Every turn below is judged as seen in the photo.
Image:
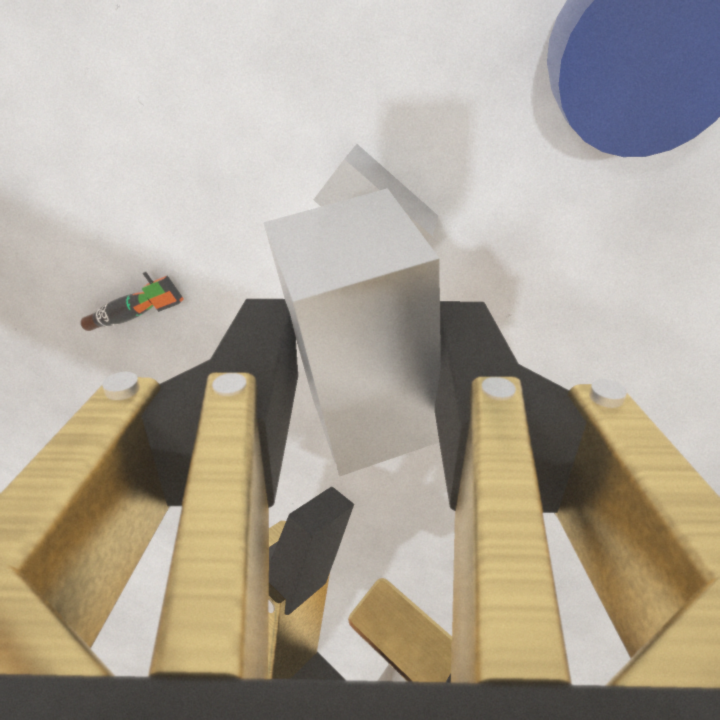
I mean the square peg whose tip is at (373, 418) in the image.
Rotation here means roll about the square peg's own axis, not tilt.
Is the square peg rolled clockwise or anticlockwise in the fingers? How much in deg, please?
19° anticlockwise

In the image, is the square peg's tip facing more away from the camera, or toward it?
away

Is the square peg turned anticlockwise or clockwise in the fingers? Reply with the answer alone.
anticlockwise
